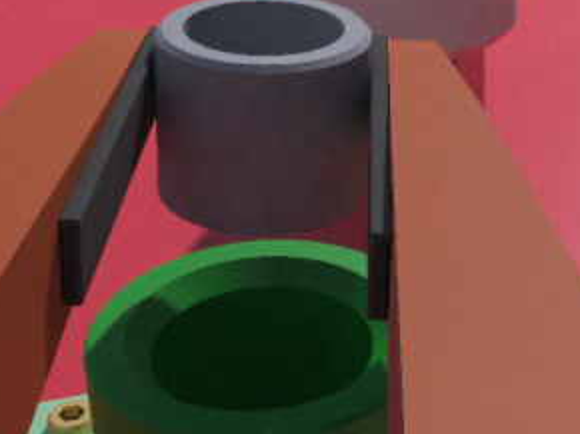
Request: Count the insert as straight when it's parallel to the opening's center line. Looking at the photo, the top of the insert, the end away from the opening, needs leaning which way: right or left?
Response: left
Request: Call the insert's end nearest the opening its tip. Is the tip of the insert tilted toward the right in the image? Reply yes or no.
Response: no
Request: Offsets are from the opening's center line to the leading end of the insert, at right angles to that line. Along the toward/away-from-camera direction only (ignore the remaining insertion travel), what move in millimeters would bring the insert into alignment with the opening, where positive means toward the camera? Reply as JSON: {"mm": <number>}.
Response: {"mm": 8}
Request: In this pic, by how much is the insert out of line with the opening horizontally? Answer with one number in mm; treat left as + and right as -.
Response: -1 mm
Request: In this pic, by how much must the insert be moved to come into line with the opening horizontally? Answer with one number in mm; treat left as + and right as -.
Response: +1 mm
